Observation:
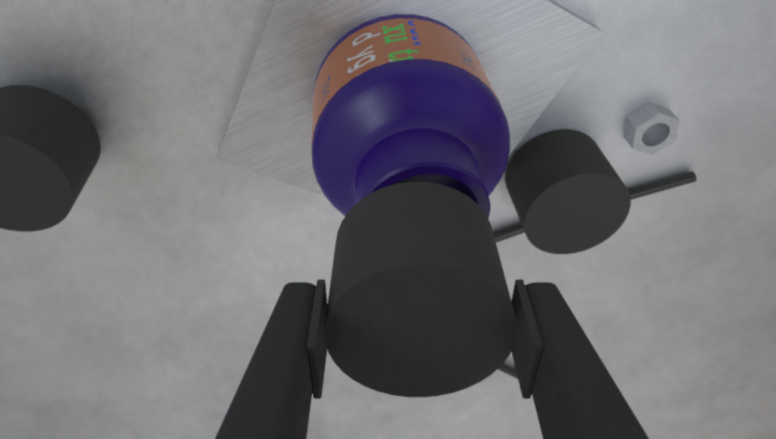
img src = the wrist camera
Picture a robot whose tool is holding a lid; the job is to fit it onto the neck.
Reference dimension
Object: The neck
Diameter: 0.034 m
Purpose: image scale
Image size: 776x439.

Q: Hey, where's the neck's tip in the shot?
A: x=424, y=218
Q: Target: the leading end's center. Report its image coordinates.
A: x=414, y=248
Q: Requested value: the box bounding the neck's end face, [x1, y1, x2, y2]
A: [360, 165, 488, 263]
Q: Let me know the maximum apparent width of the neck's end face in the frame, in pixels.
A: 129
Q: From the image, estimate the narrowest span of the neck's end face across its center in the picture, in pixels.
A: 96
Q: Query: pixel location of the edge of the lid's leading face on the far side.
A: x=425, y=304
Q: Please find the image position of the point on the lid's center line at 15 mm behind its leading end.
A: x=417, y=290
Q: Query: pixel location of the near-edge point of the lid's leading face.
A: x=401, y=182
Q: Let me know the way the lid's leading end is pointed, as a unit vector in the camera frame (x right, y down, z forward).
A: [0.00, -0.58, 0.81]
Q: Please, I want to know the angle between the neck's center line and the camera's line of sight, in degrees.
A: 41.7
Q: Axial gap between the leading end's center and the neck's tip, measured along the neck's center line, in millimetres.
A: 8.2 mm
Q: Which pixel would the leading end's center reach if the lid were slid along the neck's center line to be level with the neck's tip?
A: x=410, y=226
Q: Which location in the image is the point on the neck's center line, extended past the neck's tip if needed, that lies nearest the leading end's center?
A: x=429, y=240
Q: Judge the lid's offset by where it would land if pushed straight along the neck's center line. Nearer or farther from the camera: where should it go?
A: nearer
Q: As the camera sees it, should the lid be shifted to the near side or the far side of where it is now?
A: the near side
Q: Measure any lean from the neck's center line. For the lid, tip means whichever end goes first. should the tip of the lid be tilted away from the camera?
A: no
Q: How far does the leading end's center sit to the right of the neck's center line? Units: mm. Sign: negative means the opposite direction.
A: -3.8
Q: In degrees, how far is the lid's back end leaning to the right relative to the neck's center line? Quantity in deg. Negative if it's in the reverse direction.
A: -3.8
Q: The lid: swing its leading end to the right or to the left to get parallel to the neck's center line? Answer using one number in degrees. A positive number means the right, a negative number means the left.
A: -3.8
